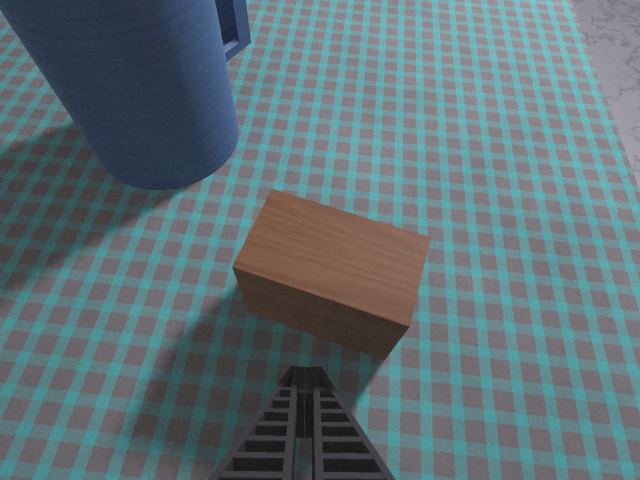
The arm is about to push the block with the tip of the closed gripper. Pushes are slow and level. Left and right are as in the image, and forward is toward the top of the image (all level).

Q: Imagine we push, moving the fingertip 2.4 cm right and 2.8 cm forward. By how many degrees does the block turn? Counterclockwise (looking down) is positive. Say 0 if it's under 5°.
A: 34

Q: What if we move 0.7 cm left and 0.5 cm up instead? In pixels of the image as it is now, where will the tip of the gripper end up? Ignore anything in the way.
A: [285, 384]
